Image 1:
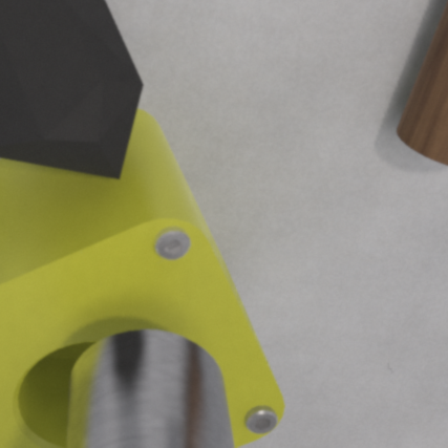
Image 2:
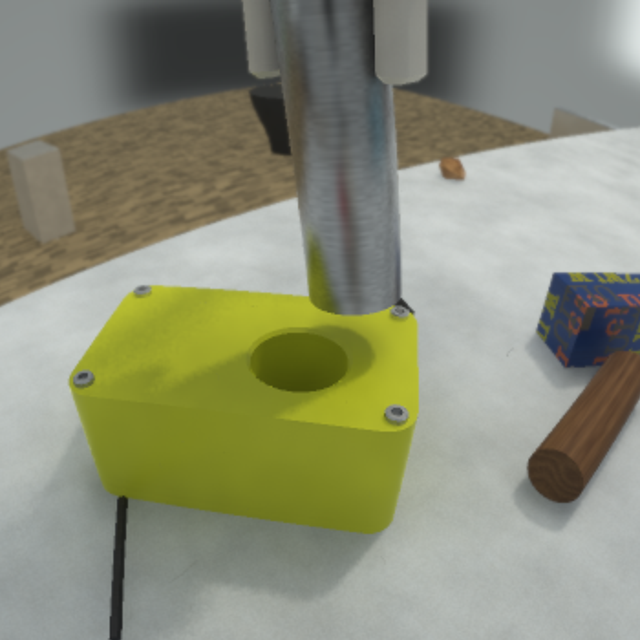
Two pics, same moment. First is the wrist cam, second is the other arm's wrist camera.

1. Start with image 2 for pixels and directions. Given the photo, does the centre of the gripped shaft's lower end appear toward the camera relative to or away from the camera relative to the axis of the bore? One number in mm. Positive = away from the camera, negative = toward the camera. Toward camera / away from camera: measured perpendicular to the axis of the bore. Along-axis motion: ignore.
+10.7
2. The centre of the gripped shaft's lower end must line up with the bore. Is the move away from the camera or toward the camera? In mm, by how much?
10.7 mm toward
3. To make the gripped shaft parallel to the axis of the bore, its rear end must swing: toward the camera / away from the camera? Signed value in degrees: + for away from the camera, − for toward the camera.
-4
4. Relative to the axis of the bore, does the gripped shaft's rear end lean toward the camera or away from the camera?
away
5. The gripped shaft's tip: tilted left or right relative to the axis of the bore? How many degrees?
7° right
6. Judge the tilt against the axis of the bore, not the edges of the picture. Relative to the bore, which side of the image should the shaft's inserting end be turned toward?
Left
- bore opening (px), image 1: (90, 401)
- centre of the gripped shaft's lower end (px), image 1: (146, 389)
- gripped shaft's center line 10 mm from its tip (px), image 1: (148, 436)
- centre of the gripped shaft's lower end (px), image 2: (355, 293)
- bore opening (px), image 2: (299, 357)
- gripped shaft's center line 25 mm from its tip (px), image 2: (348, 204)
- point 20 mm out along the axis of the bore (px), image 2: (300, 293)
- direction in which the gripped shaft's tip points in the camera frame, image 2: [0.14, 0.75, 0.65]
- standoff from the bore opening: 14.6 mm
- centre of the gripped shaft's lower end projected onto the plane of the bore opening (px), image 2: (351, 337)
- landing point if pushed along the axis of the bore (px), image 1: (131, 330)
